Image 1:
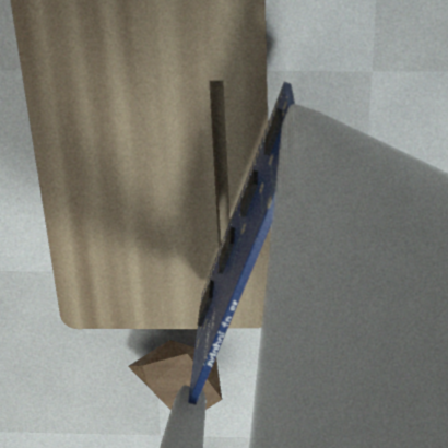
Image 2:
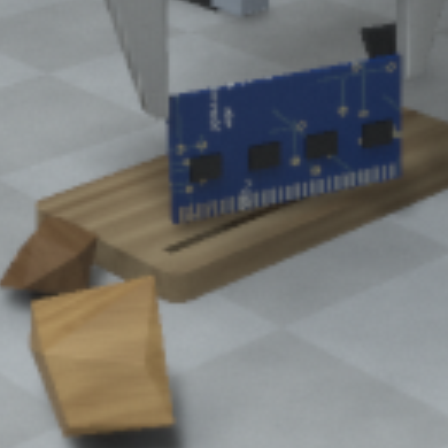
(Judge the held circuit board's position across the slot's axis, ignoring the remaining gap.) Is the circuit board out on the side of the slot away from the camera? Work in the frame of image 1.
No
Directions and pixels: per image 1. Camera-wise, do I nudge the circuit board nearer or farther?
farther
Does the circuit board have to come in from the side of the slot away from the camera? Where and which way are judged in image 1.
No
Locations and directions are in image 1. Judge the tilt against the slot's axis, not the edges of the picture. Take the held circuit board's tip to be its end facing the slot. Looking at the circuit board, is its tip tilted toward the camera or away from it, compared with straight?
toward
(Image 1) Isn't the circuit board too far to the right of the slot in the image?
Yes
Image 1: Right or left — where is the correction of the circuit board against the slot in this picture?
Left
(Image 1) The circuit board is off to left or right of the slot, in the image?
Right
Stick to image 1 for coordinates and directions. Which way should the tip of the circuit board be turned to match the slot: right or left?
Right
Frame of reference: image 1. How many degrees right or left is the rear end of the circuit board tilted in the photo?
2° right.
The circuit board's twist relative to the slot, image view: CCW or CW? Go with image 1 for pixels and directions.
CW
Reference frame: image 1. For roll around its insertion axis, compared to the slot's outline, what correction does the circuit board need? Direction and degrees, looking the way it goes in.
Counterclockwise 21°
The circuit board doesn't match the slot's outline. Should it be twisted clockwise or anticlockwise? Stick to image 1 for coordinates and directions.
anticlockwise
